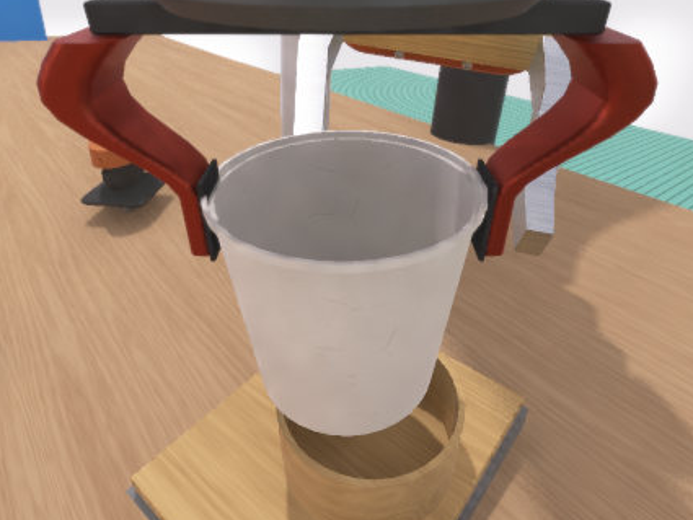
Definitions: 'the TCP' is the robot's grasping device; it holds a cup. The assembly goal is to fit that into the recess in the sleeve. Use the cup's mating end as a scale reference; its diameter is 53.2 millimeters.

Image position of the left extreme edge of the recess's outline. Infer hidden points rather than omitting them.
[283, 390]
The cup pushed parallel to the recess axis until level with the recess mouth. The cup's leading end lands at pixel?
[346, 380]
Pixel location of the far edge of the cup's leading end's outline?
[349, 302]
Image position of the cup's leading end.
[346, 359]
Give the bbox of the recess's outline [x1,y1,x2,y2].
[282, 329, 458, 479]
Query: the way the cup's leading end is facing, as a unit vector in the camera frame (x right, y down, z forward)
[0.01, 0.84, 0.54]
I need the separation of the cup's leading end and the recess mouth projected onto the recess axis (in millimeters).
10.1 mm
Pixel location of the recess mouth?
[369, 392]
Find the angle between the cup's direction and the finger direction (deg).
0 degrees
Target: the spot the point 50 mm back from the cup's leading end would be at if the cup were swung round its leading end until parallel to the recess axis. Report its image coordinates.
[346, 225]
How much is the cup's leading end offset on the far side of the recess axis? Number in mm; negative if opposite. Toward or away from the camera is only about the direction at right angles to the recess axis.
4.6
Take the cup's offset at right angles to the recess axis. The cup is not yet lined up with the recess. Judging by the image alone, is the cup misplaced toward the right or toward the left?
Toward the left
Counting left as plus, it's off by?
7.5 mm
